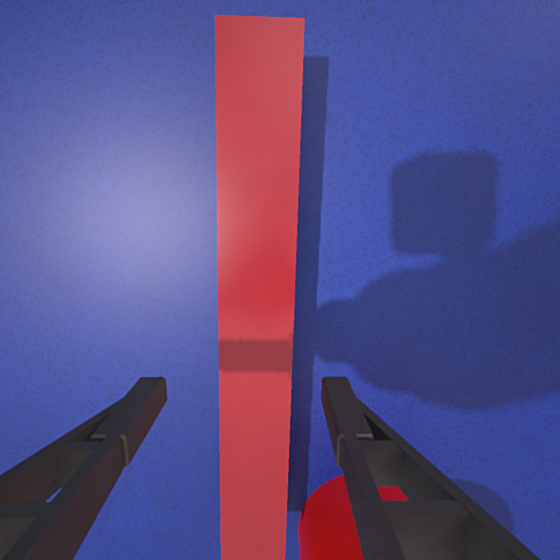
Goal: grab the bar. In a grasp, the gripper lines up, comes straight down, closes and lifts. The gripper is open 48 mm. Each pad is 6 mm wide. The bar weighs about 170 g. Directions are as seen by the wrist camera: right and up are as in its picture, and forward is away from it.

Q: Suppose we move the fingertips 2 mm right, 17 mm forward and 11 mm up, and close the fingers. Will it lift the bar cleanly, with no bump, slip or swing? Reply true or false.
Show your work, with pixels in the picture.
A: Open fingertips: [189, 343] and [321, 343]
Their height above the table: 37 mm
Way in: clear.
Between the pads: nothing. They close 9 mm short of it.
Answer: false

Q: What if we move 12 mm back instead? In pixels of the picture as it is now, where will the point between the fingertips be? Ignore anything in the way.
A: [239, 403]
